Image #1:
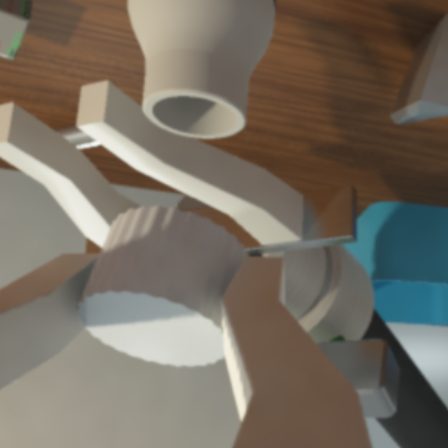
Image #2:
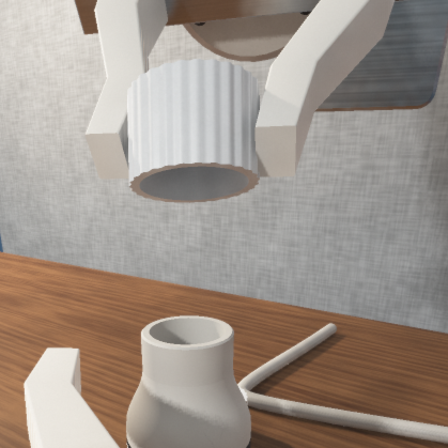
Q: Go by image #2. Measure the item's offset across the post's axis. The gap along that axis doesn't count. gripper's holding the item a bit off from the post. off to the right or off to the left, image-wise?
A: to the right
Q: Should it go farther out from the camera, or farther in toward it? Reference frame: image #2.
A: Farther in toward the camera, 4.6 mm.
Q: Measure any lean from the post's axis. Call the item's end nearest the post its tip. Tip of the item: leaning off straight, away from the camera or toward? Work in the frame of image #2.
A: Toward
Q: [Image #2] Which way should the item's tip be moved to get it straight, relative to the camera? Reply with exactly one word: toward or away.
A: away
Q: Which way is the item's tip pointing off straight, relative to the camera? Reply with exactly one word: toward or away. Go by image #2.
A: toward
